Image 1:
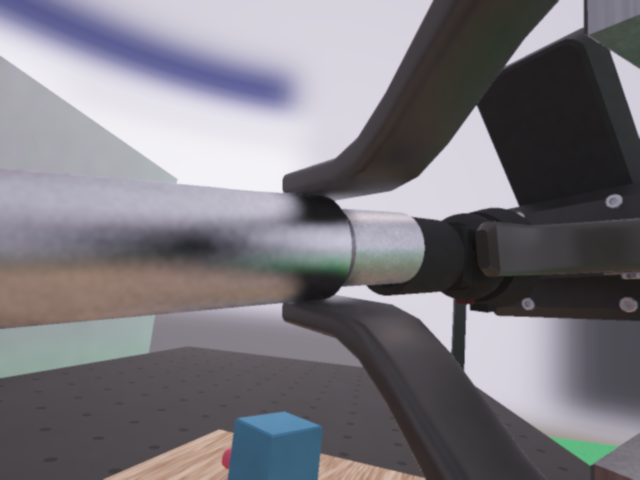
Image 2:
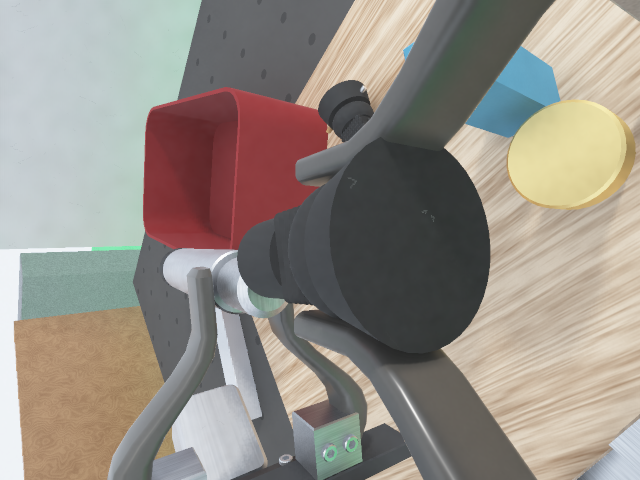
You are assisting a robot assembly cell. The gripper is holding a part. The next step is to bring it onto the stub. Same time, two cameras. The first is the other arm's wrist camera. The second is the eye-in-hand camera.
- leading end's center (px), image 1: [383, 254]
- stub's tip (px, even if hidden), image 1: [403, 247]
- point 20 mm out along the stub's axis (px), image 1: [461, 247]
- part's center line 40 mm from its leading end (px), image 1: [474, 256]
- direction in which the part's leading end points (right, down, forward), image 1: [-0.78, -0.04, -0.63]
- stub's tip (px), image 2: [268, 288]
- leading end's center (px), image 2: [273, 259]
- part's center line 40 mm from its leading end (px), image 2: [378, 245]
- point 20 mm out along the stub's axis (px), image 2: [307, 298]
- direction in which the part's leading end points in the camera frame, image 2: [-0.52, 0.09, 0.85]
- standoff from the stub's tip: 1 mm
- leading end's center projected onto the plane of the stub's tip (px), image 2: [272, 258]
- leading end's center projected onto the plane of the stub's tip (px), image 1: [380, 254]

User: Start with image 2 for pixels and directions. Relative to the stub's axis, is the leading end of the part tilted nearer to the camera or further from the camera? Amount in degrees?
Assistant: 0 deg

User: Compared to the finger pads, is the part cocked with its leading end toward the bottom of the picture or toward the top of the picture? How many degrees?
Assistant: down, 5 deg

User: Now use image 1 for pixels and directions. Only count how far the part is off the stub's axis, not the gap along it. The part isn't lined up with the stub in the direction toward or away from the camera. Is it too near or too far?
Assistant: Too far

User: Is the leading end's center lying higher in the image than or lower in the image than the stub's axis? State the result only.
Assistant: lower
